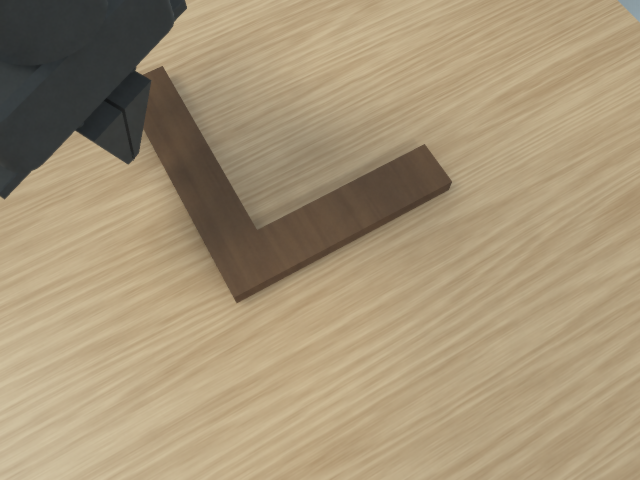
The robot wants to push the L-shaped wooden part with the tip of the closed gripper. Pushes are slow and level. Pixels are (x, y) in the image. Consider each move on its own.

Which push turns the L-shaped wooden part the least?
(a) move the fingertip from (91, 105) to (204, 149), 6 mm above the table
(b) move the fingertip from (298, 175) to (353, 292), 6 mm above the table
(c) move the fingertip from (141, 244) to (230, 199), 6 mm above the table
(c)
